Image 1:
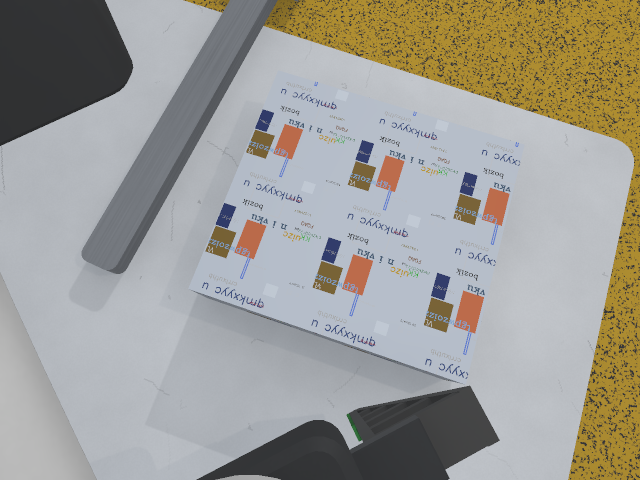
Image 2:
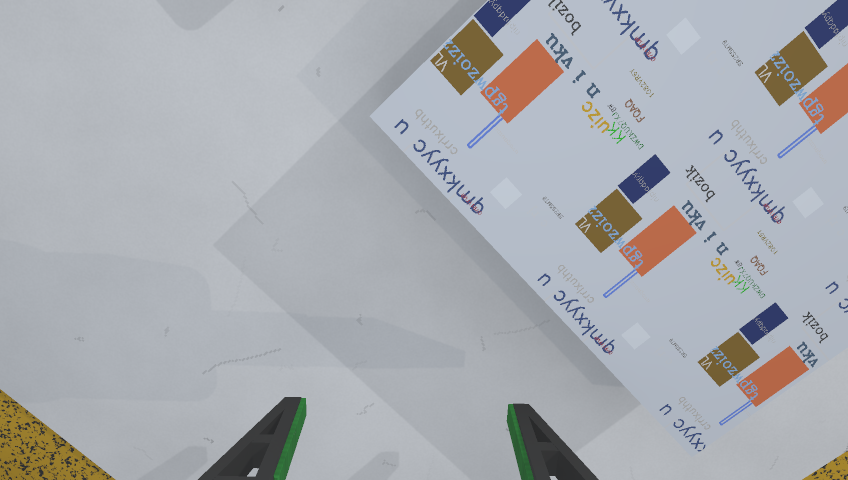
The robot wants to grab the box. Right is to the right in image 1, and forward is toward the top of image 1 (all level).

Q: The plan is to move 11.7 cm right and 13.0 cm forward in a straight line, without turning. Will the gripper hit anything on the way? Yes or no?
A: Yes
